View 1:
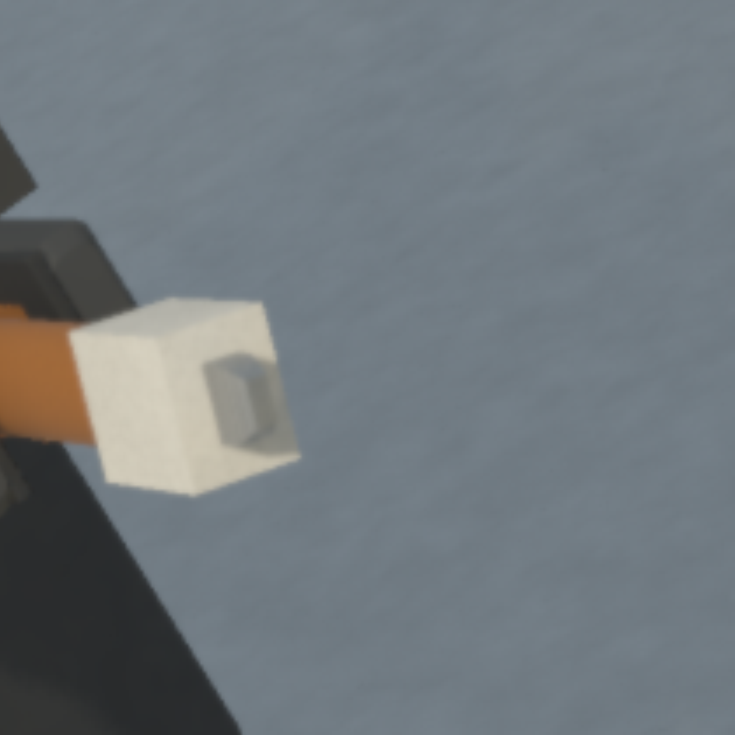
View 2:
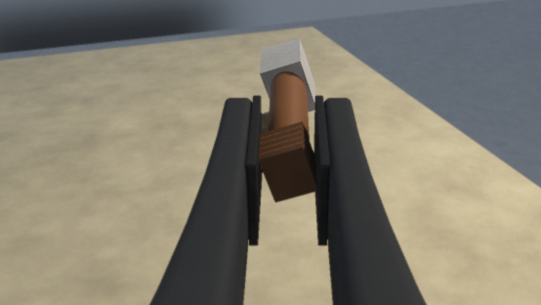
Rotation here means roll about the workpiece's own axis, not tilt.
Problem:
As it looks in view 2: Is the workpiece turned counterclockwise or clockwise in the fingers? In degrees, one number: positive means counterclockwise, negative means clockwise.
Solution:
18
